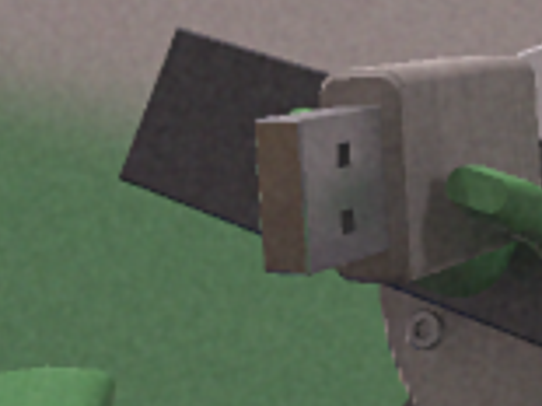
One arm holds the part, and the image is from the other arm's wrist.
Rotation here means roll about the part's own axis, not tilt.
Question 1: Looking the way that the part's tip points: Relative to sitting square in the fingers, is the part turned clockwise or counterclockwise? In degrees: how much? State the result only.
Clockwise, 16 degrees
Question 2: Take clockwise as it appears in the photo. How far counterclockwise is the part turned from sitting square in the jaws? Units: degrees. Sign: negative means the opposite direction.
16
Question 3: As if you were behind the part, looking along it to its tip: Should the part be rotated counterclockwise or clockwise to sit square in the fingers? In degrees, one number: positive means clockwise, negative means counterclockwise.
-16
